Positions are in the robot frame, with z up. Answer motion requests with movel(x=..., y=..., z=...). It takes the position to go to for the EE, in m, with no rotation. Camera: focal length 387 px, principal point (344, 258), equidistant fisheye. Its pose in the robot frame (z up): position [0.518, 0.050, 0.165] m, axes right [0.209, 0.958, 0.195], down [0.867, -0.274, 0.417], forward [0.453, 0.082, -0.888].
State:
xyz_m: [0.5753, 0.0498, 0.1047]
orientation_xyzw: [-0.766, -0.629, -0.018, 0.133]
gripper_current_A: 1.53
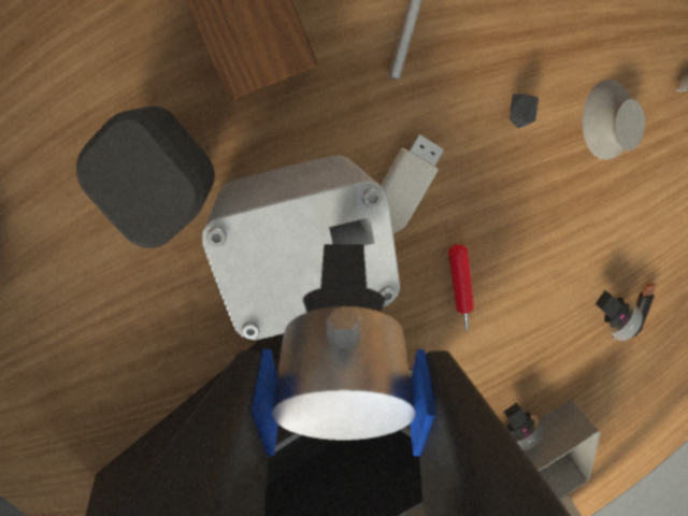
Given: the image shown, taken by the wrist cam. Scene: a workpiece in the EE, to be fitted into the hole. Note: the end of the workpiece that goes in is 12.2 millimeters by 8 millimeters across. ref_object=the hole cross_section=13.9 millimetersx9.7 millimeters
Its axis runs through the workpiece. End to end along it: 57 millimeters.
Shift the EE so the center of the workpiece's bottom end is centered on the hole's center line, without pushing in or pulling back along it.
movel(x=0.5735, y=0.0547, z=0.1047)

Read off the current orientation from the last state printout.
[-0.766, -0.629, -0.018, 0.133]

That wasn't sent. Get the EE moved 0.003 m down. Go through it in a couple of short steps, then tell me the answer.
Now at [0.5753, 0.0498, 0.1047]
Move by [0.0000, 0.0000, -0.0030]
x: 0.5753 + 0.0000 = 0.5753
y: 0.0498 + 0.0000 = 0.0498
z: 0.1047 - 0.0030 = 0.1017
=> movel(x=0.5753, y=0.0498, z=0.1017)
